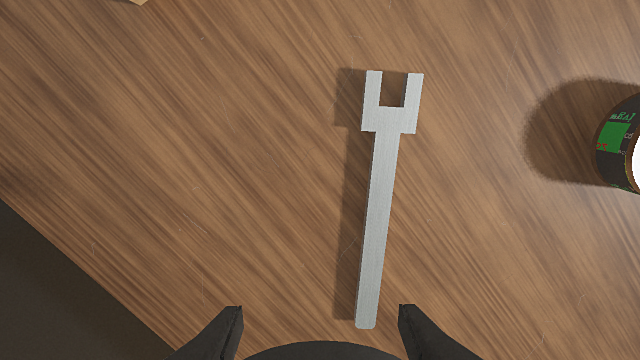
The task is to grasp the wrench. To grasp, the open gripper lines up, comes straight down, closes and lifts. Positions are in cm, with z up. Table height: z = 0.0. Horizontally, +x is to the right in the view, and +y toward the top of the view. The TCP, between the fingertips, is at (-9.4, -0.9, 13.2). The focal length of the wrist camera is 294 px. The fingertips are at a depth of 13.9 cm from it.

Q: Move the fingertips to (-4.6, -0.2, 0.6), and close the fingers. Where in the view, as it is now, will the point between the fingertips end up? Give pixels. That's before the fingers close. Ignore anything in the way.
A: (374, 205)

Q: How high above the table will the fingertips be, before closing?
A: 0.6 cm

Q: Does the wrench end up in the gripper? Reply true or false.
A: true

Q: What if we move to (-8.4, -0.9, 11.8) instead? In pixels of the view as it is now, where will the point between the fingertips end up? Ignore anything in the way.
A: (339, 295)

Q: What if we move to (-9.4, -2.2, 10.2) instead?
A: (320, 297)

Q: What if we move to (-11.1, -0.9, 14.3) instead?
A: (281, 333)

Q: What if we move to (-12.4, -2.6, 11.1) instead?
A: (266, 313)

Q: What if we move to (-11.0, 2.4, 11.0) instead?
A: (288, 230)

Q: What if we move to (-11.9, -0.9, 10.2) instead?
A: (276, 277)
